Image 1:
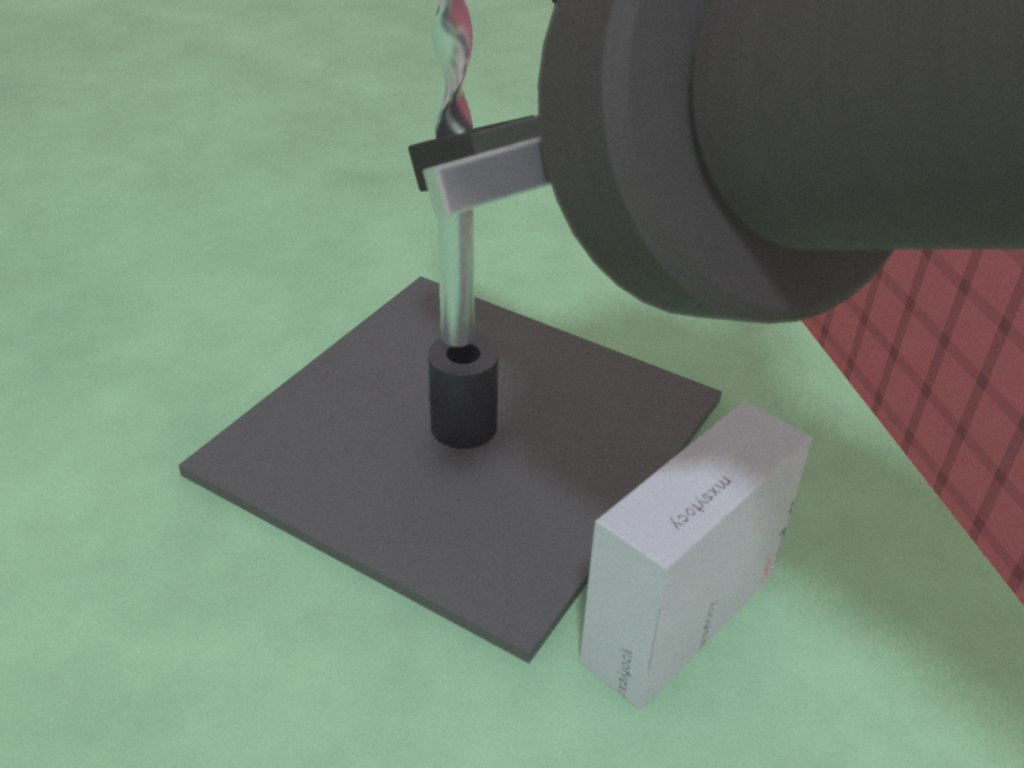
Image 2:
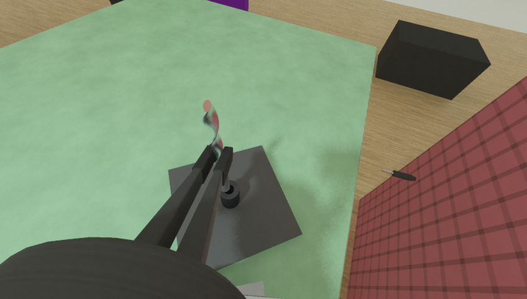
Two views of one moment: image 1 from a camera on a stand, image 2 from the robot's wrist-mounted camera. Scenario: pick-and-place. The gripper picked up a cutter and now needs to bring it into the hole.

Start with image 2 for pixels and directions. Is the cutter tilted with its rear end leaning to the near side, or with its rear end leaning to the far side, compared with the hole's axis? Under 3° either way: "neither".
neither
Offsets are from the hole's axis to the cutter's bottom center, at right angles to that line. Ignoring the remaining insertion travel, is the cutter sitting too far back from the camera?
No.
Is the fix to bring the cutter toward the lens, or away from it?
Away from the lens, 0.9 mm.
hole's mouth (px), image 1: (463, 353)
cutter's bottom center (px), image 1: (457, 339)
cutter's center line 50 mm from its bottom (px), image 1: (455, 207)
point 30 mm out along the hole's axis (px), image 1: (462, 280)
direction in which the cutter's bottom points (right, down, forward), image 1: [-0.02, 0.77, 0.64]
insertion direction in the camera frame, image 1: [-0.02, 0.77, 0.64]
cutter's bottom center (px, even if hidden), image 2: (225, 187)
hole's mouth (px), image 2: (229, 189)
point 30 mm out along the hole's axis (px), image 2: (227, 177)
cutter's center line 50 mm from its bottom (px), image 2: (220, 165)
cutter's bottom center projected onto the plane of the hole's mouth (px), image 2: (225, 190)
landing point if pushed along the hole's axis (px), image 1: (458, 359)
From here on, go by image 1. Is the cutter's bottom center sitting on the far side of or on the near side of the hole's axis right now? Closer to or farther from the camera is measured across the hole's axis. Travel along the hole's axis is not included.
near side
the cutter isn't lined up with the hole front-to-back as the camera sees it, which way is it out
forward, toward the camera
